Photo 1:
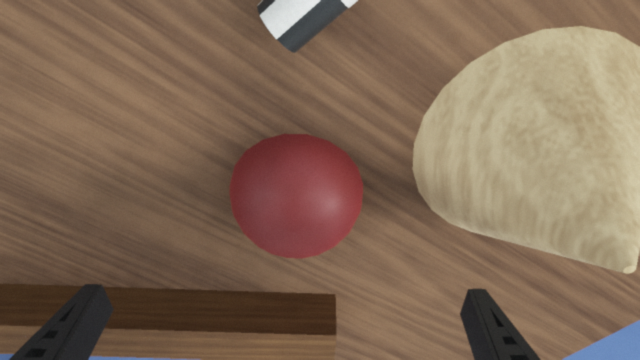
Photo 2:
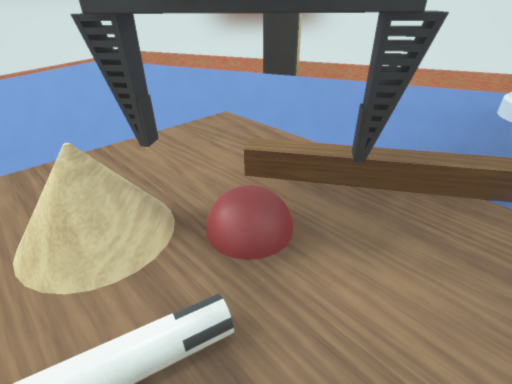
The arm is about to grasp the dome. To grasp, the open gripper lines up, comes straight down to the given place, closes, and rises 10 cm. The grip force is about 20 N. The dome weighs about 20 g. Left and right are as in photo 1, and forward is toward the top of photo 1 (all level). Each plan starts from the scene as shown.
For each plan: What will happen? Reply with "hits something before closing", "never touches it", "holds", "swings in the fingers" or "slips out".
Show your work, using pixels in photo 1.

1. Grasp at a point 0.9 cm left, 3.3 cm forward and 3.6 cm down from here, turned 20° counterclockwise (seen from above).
Open fingertips: (123, 177) and (422, 80)
Their height above the table: 1.5 cm
Way in: clear.
Between the pads: nothing. They close 0.9 cm to the side of it.
Answer: never touches it

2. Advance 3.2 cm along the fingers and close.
Open fingertips: (149, 221) and (437, 224)
Their height above the table: 1.9 cm
Way in: clear.
The fingers overlap it by 0.7 cm from their tips.
They meet a corner or a slope.
That's too steep for friction to hold.
Answer: slips out
